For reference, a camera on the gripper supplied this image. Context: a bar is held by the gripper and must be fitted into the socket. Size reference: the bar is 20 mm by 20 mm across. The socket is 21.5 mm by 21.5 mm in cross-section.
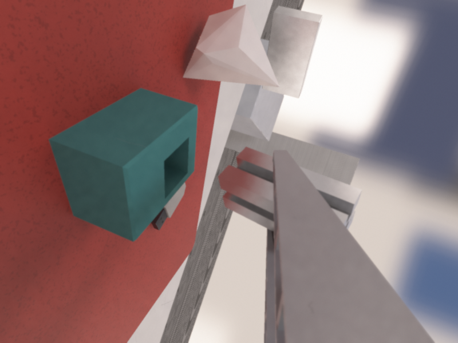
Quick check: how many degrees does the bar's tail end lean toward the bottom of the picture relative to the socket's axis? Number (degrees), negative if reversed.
4
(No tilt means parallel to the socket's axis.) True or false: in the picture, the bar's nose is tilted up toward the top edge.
True
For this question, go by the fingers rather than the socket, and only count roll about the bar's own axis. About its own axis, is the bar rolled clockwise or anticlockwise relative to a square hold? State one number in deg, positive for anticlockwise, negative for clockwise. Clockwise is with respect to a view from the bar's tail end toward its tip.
12
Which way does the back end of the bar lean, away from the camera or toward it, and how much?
Toward the camera, 17 degrees.
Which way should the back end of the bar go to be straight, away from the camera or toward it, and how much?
Away from the camera, 17 degrees.
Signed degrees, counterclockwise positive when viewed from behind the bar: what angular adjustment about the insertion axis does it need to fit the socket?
-13
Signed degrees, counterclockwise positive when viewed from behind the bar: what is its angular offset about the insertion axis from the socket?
+13
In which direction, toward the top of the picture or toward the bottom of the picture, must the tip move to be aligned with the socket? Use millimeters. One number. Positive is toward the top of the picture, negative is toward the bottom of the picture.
-4.7
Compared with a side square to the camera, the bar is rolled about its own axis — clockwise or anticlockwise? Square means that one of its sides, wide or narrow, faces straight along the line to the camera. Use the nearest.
clockwise
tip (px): [235, 177]
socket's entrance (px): [177, 167]
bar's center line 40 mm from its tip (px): [322, 215]
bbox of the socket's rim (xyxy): [163, 136, 189, 199]
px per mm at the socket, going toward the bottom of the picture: 2.2
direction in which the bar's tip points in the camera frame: [-0.80, -0.36, 0.48]
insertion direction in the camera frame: [-0.92, -0.33, 0.21]
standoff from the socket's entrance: 26.9 mm
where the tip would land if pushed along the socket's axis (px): [180, 158]
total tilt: 17 degrees
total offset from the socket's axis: 4.7 mm
